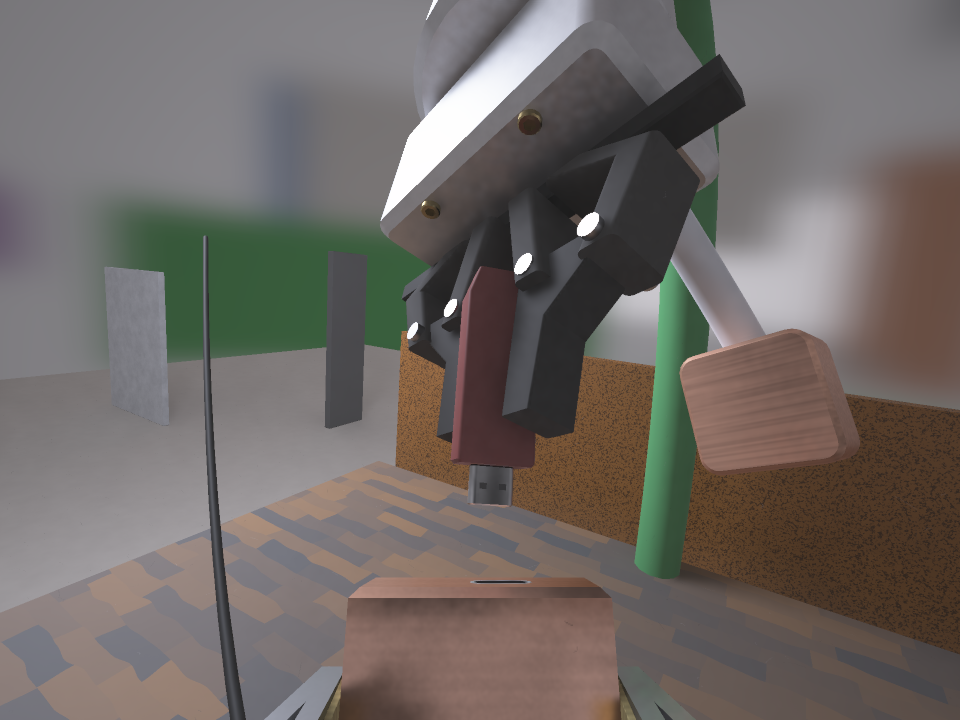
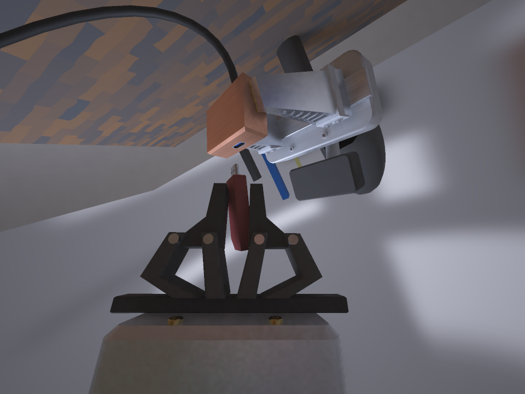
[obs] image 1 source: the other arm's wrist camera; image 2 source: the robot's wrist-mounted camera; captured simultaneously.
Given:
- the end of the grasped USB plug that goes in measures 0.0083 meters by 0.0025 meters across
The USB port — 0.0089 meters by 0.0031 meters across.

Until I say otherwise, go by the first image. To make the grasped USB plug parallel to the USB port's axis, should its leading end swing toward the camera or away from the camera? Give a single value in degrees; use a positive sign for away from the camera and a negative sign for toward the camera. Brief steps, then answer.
If it were straight, the grasped USB plug would be seen about 91° from end-on
It's seen about 89° from end-on
Its rear end leans 91 - 89 = 2° toward the camera, so its leading end points away from the camera
=> -2

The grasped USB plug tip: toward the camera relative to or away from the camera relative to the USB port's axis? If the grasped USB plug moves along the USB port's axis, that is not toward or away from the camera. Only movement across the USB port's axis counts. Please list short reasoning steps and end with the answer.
The first image: leading end at (489, 505), USB port at (500, 582)
The second image: leading end at (234, 166), USB port at (239, 145)
Let g be the gap along the axis, d the offset away from the first image's camera, and s the offset to the right in the first image
s ≈ -1.7 mm
In the first image it looks 12.4 mm out along the axis: 0.99 g + 0.12 d = 12.4
In the second image it looks -3.0 mm across the axis (right is positive): -0.79 d + 0.61 s = -3.0
Solving: g = 12.2 mm, d = 2.5 mm
=> away

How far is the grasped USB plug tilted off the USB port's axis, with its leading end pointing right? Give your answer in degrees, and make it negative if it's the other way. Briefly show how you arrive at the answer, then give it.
Leading end at (489, 505)
30 mm back along its center line: (498, 346)
If it were straight, that would be at (488, 347)
The difference has a component of 9.1 px right
At about 5.06 px/mm, that's 9.1 / 5.06 = 1.8 mm
Its rear end leans asin(1.8 / 30) = 3° that way, so its leading end points left
=> -3

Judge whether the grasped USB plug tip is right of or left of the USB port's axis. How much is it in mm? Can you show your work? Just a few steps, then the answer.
Leading end at (489, 505), USB port at (500, 582)
Gap along the axis ≈ 12.2 mm
Pushed straight in, it lands at (490, 580)
Its miss has a component of 10.3 px left
Scale that way ≈ 5.93 px/mm
Offset = 10.3 / 5.93 = 1.7 mm
=> 1.7 mm left

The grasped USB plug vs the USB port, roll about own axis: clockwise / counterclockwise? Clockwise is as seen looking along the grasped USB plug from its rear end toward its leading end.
counterclockwise

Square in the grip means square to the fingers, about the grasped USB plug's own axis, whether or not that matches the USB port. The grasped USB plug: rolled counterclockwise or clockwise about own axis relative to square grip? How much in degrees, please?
26 degrees clockwise
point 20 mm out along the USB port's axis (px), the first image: (499, 460)
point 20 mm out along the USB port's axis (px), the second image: (240, 179)
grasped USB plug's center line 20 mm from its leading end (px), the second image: (237, 201)
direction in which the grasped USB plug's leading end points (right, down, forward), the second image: [-0.12, -0.98, 0.15]
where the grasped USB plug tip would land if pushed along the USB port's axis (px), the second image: (233, 145)
